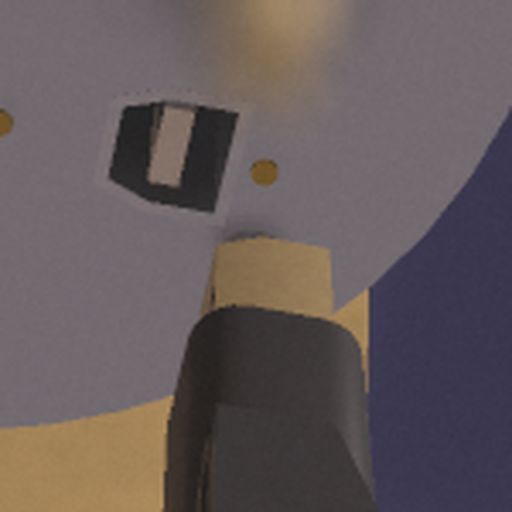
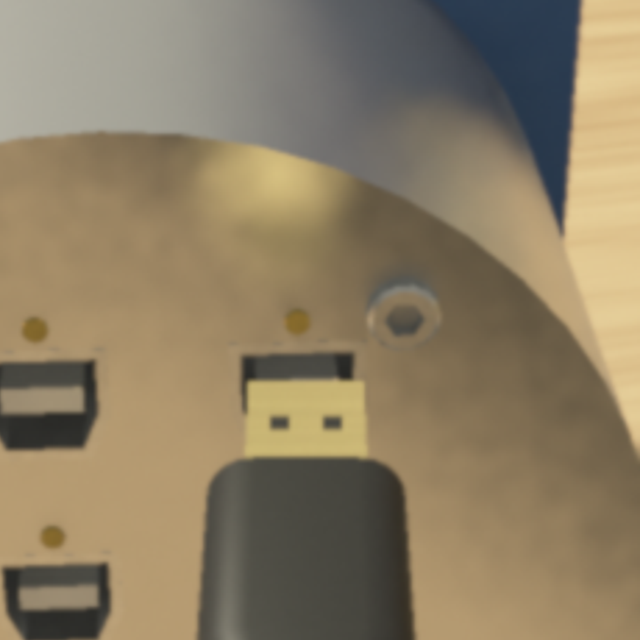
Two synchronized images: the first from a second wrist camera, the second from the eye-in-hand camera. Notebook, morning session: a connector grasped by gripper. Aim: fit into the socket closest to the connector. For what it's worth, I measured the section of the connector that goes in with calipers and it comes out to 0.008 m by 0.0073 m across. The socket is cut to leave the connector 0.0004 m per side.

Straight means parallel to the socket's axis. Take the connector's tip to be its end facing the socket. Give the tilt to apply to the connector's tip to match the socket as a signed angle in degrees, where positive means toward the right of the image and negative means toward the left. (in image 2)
-3.5°
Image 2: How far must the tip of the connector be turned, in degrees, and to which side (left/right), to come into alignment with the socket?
3.5 degrees, left
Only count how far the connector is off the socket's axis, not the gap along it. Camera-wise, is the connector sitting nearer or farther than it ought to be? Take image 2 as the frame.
nearer
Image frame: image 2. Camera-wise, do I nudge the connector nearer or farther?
farther
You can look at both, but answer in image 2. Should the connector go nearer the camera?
No
